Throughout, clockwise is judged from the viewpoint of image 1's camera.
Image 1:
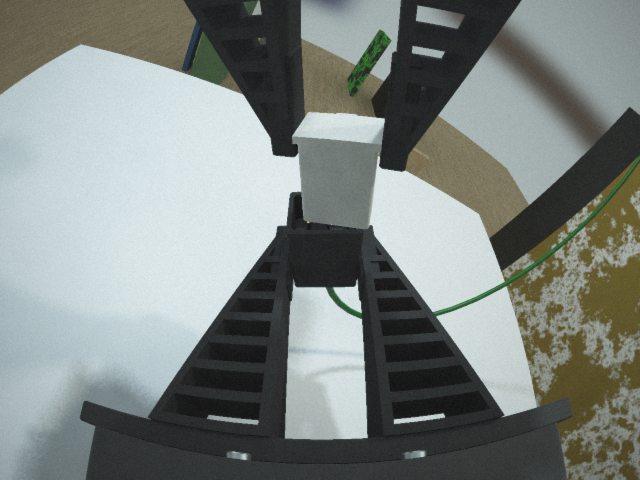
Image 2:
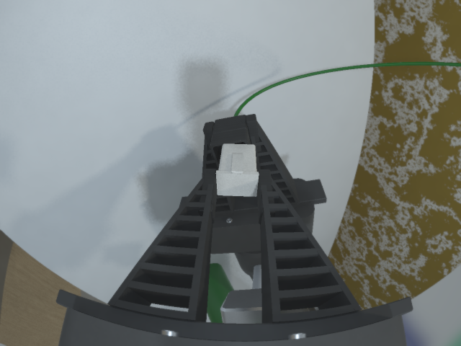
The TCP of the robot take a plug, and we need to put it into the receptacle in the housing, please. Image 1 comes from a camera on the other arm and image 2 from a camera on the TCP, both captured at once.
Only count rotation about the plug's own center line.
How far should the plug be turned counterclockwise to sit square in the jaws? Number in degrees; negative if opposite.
0
